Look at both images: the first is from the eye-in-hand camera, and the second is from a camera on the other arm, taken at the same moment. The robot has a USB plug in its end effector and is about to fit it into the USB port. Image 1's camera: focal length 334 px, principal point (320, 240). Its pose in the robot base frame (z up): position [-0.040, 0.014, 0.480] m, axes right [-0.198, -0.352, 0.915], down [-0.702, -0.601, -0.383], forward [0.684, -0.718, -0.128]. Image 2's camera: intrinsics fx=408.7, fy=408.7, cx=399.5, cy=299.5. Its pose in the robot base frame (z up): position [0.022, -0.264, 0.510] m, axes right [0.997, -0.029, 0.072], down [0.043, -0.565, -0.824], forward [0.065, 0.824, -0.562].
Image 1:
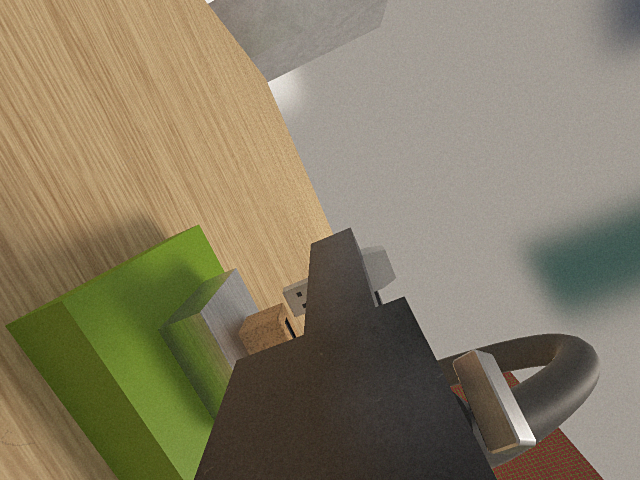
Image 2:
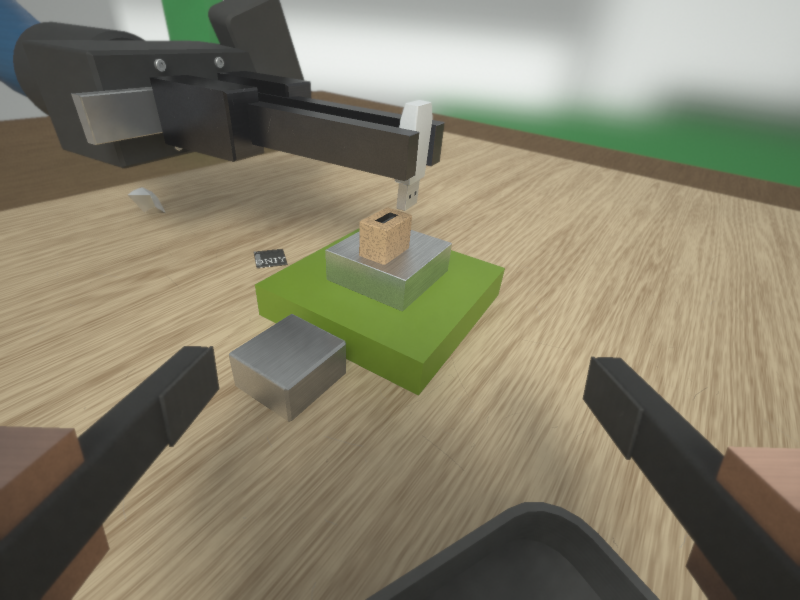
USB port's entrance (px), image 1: (292, 332)
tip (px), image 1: (288, 302)
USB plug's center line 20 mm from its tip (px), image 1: (335, 283)
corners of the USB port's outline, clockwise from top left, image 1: (286, 316), (299, 342), (298, 349), (284, 322)
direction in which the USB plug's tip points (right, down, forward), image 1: [-0.92, 0.39, 0.09]
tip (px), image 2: (406, 205)
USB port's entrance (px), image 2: (386, 217)
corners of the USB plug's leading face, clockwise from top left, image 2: (395, 208), (408, 200), (417, 203), (405, 211)
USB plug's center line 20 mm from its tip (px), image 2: (412, 160)
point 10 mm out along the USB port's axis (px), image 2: (387, 195)
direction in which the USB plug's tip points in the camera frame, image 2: [-0.10, 0.81, 0.58]
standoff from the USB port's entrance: 3.2 mm
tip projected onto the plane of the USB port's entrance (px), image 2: (406, 212)
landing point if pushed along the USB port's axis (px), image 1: (281, 305)
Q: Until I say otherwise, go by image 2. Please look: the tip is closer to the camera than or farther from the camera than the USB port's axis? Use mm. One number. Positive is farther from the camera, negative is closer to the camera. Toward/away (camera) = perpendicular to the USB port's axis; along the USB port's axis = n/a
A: 7.5
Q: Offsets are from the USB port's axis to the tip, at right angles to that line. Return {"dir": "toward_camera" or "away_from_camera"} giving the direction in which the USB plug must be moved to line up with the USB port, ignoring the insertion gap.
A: {"dir": "toward_camera"}
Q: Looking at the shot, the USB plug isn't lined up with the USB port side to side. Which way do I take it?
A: Left
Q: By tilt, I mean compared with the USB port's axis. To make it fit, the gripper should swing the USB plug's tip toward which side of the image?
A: Right
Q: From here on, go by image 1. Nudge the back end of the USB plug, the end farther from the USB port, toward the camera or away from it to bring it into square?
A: Toward the camera
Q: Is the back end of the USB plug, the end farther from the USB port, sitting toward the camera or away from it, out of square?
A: Away from it
